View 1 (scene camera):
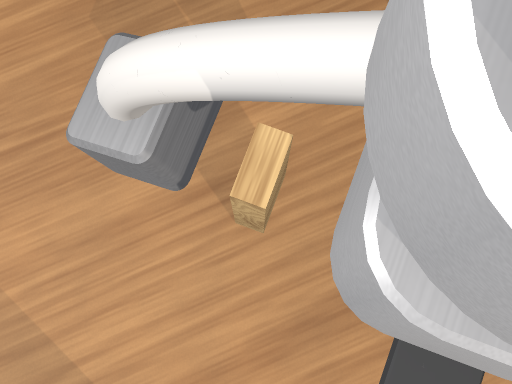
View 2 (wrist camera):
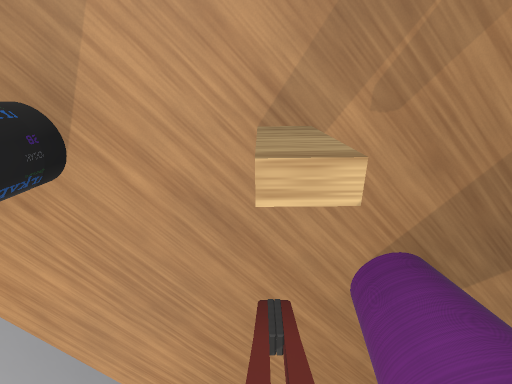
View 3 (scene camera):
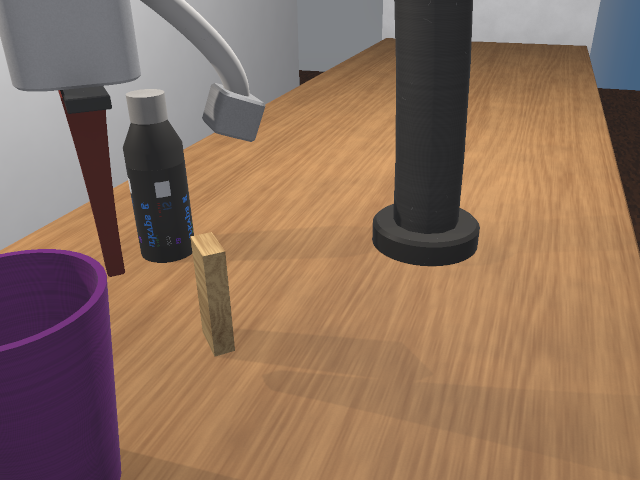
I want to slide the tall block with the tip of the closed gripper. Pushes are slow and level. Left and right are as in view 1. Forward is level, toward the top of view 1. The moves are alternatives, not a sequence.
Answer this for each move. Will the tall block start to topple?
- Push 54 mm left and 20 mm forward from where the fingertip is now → Yes
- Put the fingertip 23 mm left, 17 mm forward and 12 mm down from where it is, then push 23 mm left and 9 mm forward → Yes
